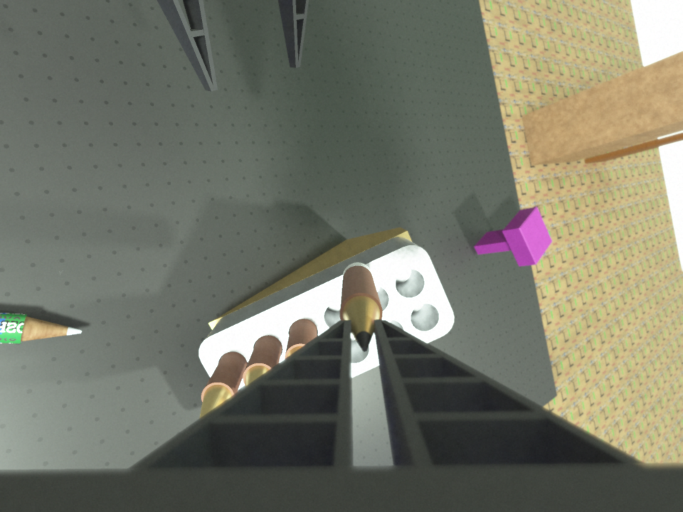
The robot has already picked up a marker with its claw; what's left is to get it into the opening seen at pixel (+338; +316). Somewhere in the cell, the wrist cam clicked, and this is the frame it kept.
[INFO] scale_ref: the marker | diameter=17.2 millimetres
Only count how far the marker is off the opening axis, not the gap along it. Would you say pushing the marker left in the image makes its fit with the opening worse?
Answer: No
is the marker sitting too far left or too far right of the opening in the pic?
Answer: too far right
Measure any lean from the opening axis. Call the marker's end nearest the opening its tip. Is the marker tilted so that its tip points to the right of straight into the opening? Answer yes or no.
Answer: yes
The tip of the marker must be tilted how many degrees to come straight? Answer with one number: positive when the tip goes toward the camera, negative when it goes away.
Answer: +3.0°
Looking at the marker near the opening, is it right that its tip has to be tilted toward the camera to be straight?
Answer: Yes
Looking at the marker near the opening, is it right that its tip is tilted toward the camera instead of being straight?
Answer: No
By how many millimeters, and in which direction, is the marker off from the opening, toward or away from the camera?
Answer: 24.4 mm toward the camera
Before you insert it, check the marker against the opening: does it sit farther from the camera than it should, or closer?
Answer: Closer
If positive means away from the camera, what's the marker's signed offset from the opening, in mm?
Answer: -24.4 mm
